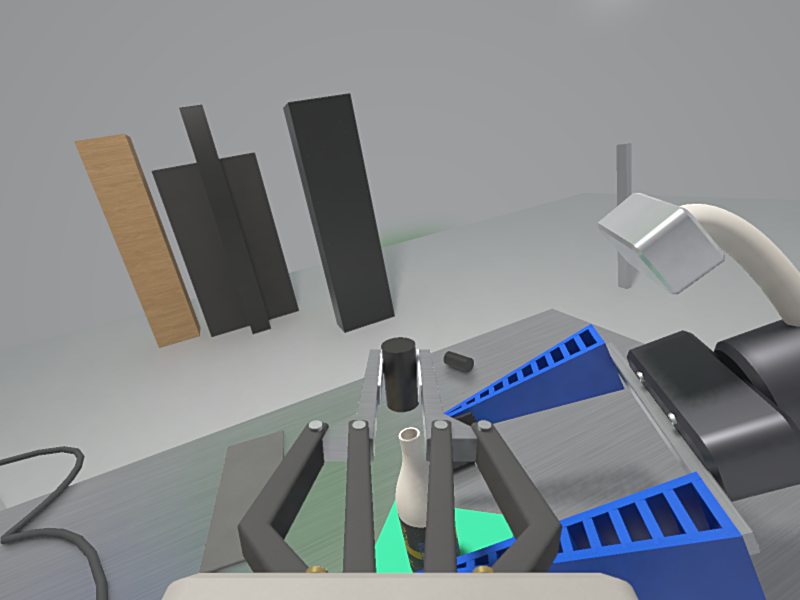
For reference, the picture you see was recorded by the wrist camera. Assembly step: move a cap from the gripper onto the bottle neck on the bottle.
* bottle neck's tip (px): [409, 434]
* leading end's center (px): [402, 403]
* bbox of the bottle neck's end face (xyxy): [398, 427, 419, 441]
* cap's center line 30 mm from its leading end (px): [398, 347]
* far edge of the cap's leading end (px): [401, 394]
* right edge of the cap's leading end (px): [419, 401]
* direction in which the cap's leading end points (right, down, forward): [0.07, 0.93, 0.35]
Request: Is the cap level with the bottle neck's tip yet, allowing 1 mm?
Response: no
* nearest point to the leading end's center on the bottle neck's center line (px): [400, 393]
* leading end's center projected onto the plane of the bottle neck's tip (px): [411, 444]
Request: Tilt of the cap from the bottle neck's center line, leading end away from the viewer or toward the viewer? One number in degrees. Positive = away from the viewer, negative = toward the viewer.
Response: 2
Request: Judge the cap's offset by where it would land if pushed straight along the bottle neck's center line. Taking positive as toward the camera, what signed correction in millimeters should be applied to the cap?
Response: -9 mm
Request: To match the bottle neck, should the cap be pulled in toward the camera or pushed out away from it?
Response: Pushed out
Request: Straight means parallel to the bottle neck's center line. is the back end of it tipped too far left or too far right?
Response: right
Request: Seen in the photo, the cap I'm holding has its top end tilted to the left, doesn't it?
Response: No
